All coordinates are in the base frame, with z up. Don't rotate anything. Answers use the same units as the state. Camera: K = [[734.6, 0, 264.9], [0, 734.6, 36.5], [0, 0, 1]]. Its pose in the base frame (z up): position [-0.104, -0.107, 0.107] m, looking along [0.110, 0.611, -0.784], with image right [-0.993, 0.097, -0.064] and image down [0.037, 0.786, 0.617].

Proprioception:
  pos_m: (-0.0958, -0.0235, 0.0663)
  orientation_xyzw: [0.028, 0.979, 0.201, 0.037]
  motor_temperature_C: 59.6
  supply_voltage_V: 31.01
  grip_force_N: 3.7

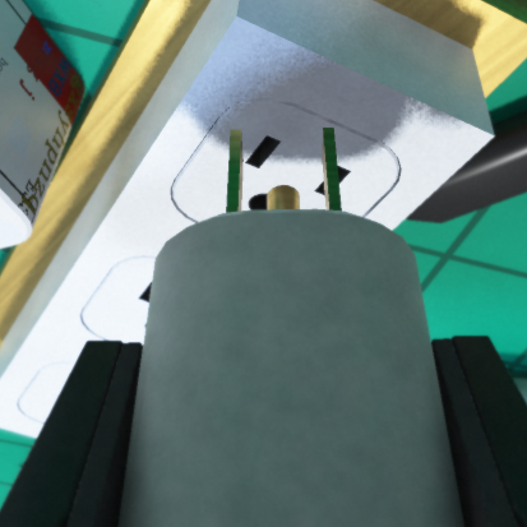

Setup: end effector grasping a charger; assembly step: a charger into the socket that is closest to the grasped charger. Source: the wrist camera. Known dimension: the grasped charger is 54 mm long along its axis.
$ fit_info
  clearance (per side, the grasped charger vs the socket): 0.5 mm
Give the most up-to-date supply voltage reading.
31.01 V
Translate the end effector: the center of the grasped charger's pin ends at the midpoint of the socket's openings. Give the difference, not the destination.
(0.0014, 0.0122, -0.0070)
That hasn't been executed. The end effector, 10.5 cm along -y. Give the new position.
(-0.0958, -0.1285, 0.0663)
